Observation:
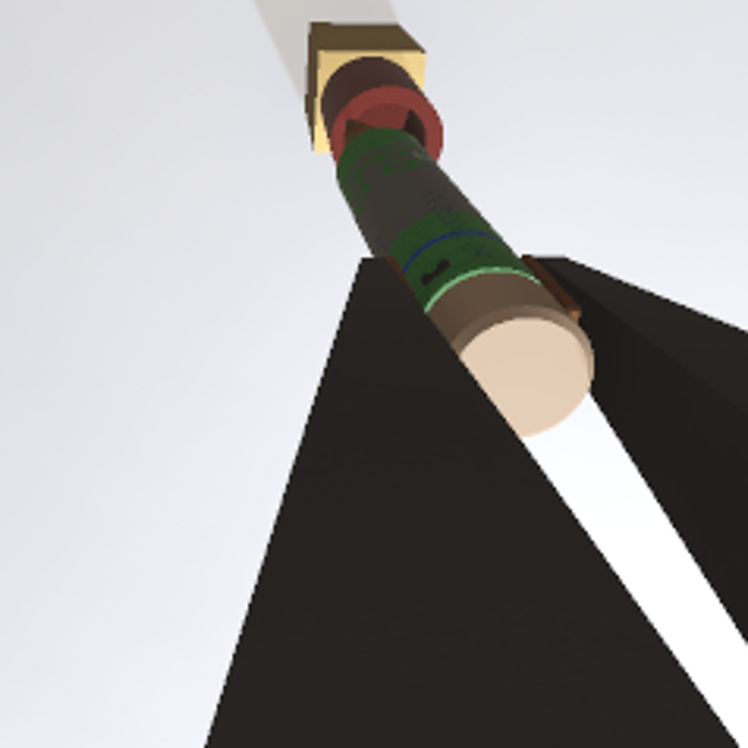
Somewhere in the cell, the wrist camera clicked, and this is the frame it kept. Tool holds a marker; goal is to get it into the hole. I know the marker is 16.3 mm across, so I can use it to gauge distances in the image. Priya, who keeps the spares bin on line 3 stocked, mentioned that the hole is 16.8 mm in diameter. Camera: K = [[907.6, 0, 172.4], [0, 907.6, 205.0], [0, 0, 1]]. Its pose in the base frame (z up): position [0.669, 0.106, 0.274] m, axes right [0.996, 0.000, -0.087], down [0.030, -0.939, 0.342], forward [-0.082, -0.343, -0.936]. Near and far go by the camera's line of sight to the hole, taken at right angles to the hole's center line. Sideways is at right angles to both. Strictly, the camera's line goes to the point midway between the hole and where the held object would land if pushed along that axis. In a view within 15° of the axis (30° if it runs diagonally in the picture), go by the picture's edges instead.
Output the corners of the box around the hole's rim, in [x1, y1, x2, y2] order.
[347, 103, 426, 177]

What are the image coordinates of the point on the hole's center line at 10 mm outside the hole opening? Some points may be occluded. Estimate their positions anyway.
(393,154)

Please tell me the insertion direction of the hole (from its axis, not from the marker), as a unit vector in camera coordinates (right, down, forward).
[0.09, -0.34, 0.94]

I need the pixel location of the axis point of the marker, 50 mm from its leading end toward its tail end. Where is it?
(401,200)

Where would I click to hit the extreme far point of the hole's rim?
(401,174)

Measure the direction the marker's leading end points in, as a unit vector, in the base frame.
[-0.07, 0.00, -1.00]

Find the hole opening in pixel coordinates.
(386,141)

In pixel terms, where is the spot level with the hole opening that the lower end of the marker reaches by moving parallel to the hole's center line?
(349,121)

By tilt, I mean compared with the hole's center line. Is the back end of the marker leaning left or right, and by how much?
Right, 4°

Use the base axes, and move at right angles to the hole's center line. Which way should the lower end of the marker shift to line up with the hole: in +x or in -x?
+x

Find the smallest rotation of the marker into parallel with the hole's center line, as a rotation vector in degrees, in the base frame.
[0, -4, 0]

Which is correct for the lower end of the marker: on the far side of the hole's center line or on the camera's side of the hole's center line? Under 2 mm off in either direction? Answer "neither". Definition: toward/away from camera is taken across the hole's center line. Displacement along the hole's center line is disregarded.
camera's side

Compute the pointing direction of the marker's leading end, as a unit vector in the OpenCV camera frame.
[0.01, -0.34, 0.94]
